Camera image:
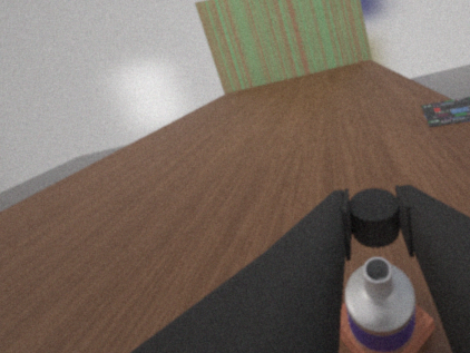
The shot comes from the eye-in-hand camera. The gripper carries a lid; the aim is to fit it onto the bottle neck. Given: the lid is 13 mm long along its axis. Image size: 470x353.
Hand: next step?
Tilt the lid's back end 3.2° toward the viewer, pivoting on its leading end. Move the lid 6.7 mm away from the viewer. Then guide it straight on.
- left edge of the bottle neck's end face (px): x=363, y=269
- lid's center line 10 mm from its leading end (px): x=374, y=209
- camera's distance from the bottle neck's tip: 16.1 cm
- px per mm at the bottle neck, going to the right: 2.1
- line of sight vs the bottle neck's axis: 37.5°
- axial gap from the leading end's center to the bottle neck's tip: 32.6 mm
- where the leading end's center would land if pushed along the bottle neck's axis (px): x=379, y=282
